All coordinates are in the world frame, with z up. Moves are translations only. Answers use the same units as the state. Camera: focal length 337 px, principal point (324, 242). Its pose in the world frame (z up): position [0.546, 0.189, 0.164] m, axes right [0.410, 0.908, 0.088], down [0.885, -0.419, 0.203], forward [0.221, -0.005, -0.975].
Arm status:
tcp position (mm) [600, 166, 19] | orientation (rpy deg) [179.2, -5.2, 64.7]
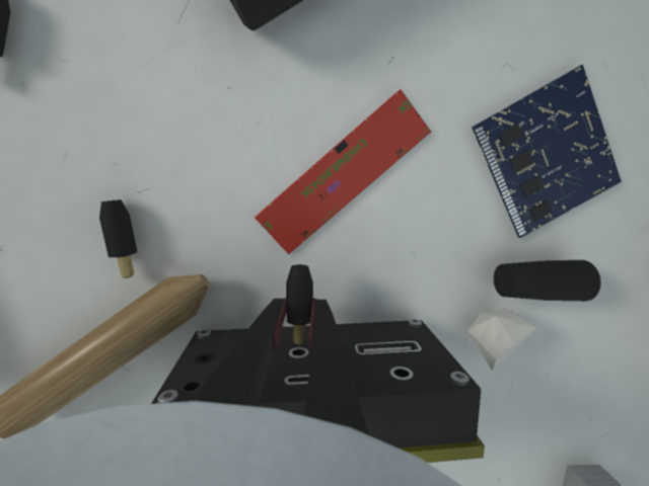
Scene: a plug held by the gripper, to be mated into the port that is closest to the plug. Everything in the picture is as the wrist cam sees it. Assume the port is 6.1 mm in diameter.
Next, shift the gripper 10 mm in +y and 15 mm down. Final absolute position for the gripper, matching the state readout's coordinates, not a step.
[600, 176, 4]

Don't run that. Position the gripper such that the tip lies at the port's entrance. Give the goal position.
[601, 165, 24]
